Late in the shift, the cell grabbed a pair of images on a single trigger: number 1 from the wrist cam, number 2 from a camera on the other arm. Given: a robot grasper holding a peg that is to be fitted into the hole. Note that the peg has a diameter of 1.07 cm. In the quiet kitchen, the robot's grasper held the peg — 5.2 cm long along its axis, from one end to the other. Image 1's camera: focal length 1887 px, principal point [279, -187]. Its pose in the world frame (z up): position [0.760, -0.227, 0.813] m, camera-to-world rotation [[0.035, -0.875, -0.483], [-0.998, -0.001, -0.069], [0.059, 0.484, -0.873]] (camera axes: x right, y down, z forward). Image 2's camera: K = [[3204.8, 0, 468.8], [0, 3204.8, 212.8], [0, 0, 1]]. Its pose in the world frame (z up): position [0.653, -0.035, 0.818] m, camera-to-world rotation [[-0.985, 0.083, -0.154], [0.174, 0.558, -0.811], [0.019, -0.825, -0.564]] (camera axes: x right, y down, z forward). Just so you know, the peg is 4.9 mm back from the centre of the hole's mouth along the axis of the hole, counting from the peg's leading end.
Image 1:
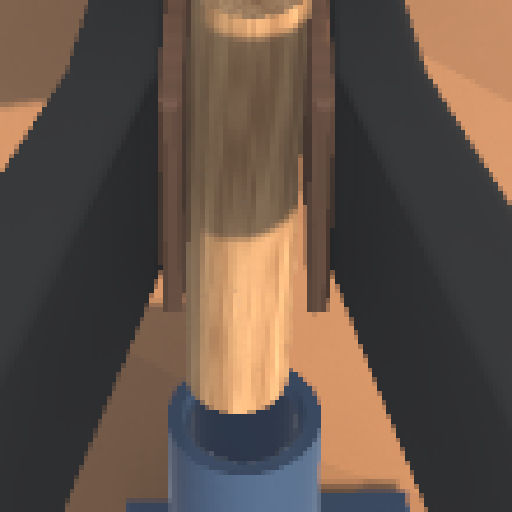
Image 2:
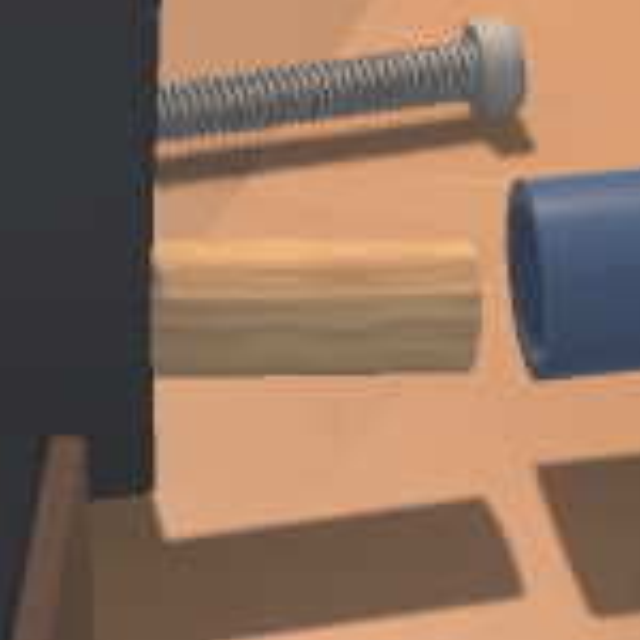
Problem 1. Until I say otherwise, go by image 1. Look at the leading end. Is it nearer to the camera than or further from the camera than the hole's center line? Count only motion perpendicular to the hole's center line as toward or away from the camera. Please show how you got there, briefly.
Image 1: leading end at [236, 371], hole at [244, 414]
Image 2: leading end at [467, 304], hole at [526, 280]
Let g be the gap along the axis, d the offset away from image 1's camera, and s the offset to the right in image 1
s ≈ -0.8 mm
In image 1 it looks 4.3 mm out along the axis: 0.69 g + 0.73 d = 4.3
In image 2 it looks 4.9 mm out along the axis: 0.98 g + 0.12 d + 0.15 s = 4.9
Solving: g = 5.0 mm, d = 1.2 mm
Final answer: Further

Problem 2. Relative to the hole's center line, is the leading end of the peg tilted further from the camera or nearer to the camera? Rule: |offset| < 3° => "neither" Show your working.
If it were straight, the peg would be seen about 45° from end-on
It's seen about 39° from end-on
Its rear end leans 45 - 39 = 6° nearer to the camera, so its leading end points further from the camera
Final answer: Further

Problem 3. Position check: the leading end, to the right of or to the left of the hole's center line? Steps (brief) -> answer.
Leading end at [236, 371], hole at [244, 414]
Gap along the axis ≈ 4.9 mm
Pushed straight in, it lands at [236, 405]
Its miss has a component of 7.4 px to the left
Scale that way ≈ 9.54 px/mm
Offset = 7.4 / 9.54 = 0.8 mm
Final answer: Left

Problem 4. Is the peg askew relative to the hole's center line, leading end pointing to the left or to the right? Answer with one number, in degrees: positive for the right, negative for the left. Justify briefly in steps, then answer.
Leading end at [236, 371]
30 mm back along its center line: [244, 162]
If it were straight, that would be at [236, 142]
The difference has a component of 7.5 px to the right
At about 10.47 px/mm, that's 7.5 / 10.47 = 0.7 mm
Its rear end leans asin(0.7 / 30) = 1° that way, so its leading end points to the left
Final answer: -1
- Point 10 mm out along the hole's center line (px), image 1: [244, 343]
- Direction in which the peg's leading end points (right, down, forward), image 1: [-0.04, 0.83, 0.56]
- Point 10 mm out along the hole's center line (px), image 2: [402, 293]
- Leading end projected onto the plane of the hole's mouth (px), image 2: [528, 298]
